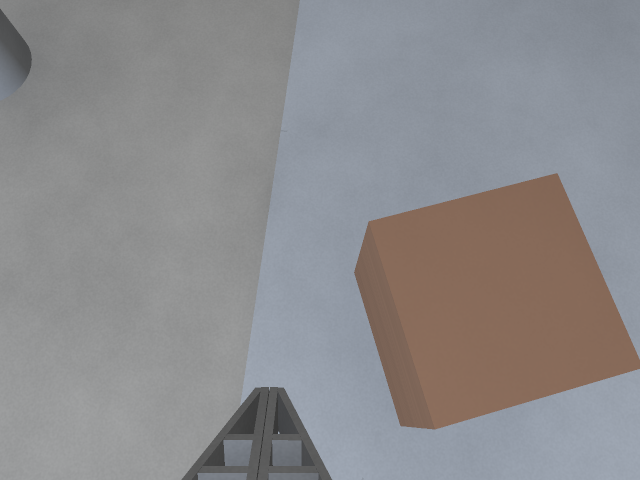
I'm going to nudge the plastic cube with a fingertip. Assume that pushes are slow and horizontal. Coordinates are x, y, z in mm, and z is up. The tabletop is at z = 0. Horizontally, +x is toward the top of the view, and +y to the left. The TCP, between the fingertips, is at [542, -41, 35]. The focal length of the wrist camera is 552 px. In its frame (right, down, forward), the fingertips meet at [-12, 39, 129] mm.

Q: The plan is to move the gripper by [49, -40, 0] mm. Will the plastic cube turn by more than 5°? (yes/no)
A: yes
